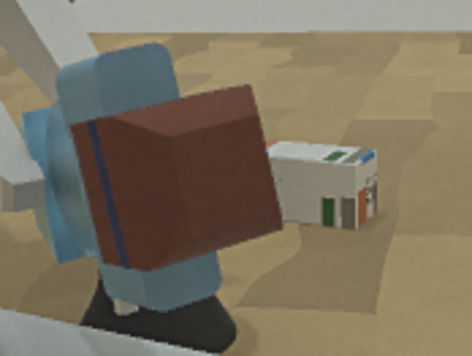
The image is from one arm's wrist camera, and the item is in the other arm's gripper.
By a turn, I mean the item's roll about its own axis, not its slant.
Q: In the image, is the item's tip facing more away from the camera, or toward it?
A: Toward

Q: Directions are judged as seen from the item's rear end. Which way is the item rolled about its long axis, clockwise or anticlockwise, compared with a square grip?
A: Clockwise
